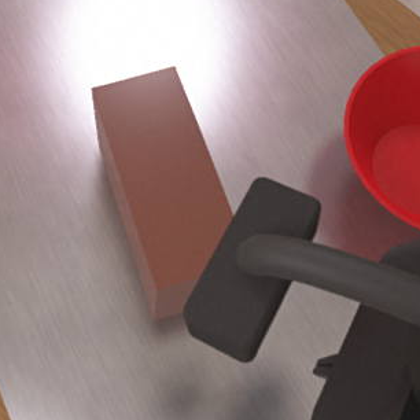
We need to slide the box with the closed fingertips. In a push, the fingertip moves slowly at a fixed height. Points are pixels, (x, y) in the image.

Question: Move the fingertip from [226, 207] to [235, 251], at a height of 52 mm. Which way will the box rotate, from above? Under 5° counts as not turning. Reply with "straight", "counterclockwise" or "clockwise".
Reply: straight
